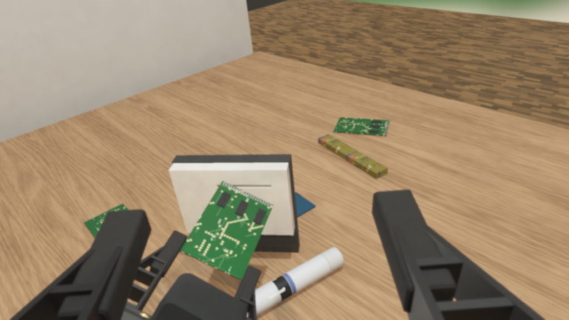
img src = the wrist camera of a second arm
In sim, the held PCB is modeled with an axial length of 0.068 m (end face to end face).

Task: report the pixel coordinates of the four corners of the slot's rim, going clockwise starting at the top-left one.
[216, 185], [270, 185], [271, 187], [217, 187]
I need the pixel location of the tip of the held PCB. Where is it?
[247, 193]
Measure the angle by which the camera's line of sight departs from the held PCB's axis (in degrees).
46°
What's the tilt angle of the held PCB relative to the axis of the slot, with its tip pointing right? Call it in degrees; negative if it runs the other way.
6
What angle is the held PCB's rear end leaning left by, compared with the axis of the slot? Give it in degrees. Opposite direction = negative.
6
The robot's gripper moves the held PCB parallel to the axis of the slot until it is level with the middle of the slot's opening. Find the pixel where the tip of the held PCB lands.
[250, 186]
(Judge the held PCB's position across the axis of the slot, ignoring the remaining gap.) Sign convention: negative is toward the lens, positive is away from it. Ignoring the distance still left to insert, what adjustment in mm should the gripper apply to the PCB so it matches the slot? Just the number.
2
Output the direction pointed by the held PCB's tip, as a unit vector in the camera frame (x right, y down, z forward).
[0.26, -0.59, 0.76]
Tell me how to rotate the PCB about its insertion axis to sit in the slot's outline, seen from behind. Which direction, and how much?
Counterclockwise, 27 degrees
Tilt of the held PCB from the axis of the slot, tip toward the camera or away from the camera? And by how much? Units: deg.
Toward, 7°
